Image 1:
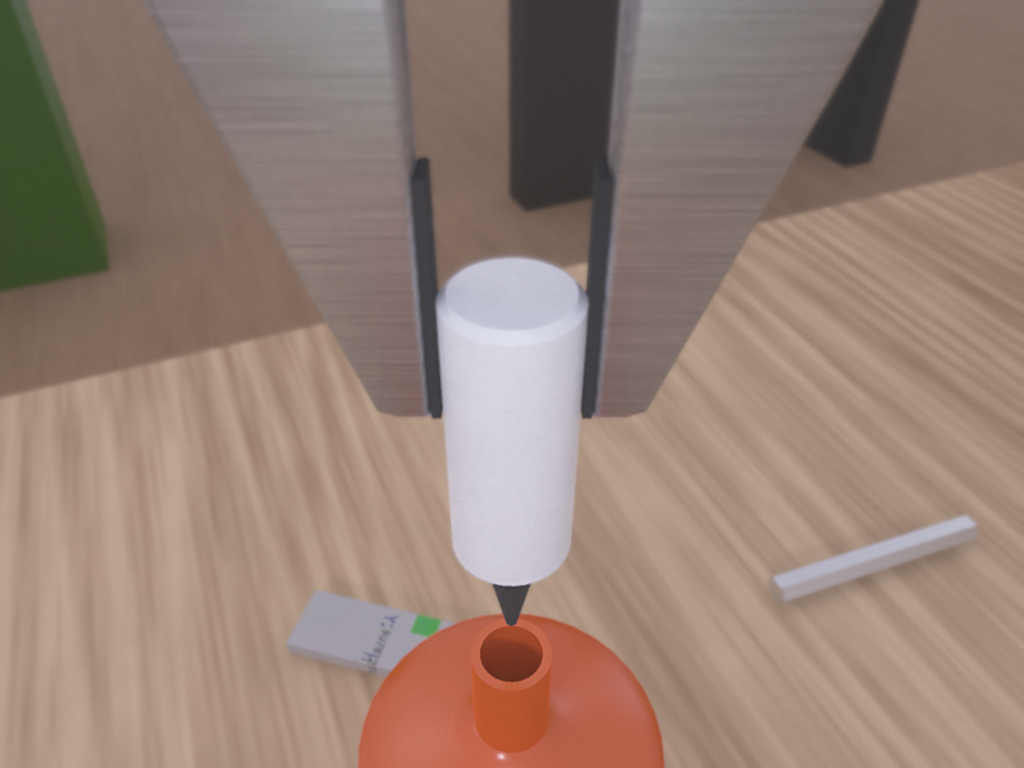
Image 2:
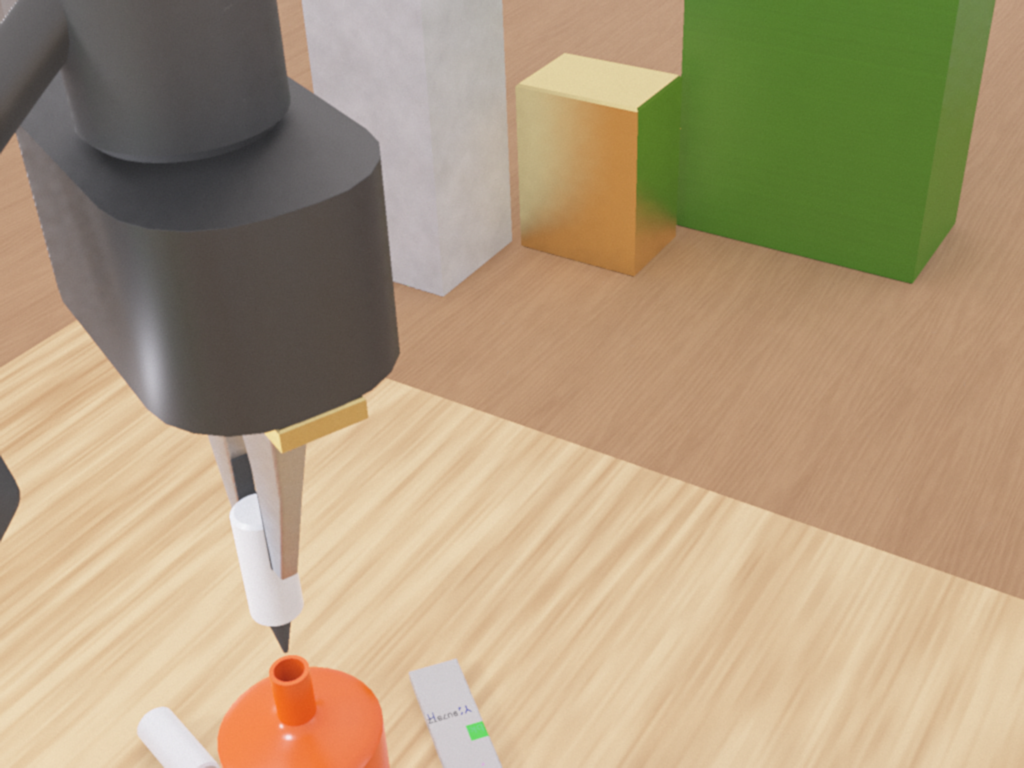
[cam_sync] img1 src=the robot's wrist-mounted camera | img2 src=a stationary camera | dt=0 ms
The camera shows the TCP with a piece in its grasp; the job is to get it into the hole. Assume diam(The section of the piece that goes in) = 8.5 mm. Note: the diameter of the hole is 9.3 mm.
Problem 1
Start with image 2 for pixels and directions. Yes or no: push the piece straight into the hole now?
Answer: Yes. It's lined up and straight, so slide it straight in.
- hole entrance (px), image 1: (511, 653)
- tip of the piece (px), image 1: (511, 620)
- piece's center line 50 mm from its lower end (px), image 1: (512, 332)
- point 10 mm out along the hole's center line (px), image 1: (511, 612)
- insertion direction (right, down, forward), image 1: [0.00, 0.77, 0.63]
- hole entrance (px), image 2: (289, 669)
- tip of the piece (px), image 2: (285, 651)
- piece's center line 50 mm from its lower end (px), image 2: (260, 522)
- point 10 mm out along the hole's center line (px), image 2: (284, 646)
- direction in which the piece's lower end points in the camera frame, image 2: [0.04, 0.82, 0.58]
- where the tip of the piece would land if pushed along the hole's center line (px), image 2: (289, 669)
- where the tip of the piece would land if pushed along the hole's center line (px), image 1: (511, 652)
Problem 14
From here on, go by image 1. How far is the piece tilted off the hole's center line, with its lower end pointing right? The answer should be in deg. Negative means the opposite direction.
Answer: 0
